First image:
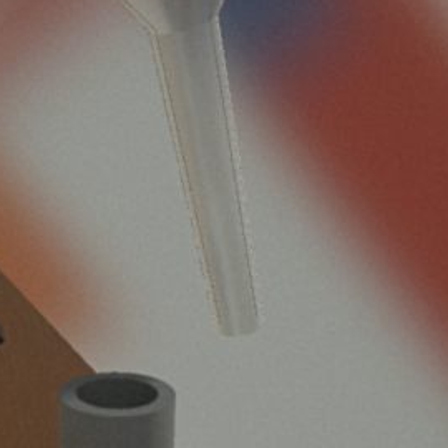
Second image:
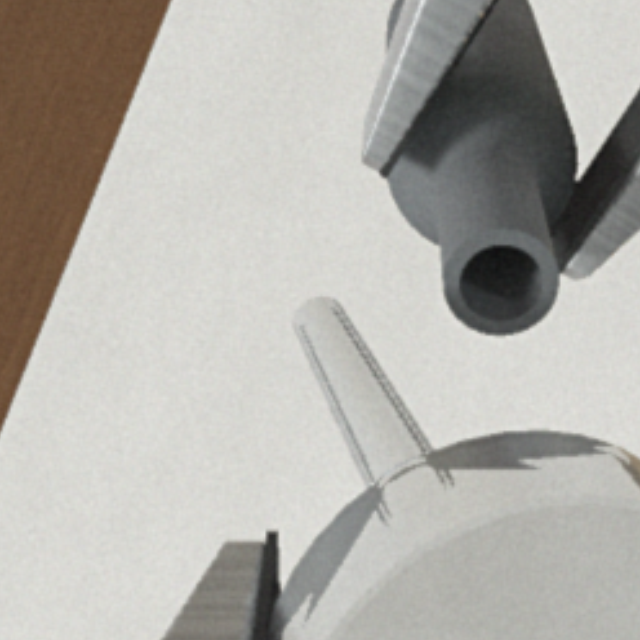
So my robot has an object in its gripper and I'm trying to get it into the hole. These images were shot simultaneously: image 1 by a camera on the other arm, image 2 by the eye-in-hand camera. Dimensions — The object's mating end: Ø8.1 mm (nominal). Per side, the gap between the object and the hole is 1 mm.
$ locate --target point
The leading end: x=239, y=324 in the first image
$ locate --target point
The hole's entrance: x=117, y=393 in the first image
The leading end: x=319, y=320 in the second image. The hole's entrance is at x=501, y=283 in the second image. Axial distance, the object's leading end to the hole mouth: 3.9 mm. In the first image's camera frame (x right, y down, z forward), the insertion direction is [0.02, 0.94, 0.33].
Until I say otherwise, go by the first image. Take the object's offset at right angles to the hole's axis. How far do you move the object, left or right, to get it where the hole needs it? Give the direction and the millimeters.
15.0 mm left

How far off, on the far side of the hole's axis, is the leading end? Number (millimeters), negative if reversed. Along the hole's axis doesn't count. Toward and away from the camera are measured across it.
+16.0

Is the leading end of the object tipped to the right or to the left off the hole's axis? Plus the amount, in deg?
Right, 12.4°

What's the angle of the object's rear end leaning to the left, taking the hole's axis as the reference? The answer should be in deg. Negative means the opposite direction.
+12.4

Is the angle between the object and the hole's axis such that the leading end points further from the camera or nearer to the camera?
Further
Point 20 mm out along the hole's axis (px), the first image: x=118, y=231
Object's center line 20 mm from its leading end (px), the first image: x=212, y=183
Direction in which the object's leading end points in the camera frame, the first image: [0.25, 0.86, 0.43]
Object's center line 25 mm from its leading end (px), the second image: x=374, y=420
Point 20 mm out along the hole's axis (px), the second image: x=512, y=357
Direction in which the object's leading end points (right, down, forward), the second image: [-0.26, -0.33, 0.91]
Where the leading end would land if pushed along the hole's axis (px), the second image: x=320, y=307
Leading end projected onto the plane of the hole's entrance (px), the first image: x=238, y=352

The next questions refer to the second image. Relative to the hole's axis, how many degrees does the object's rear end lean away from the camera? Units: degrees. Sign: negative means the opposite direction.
+1.0
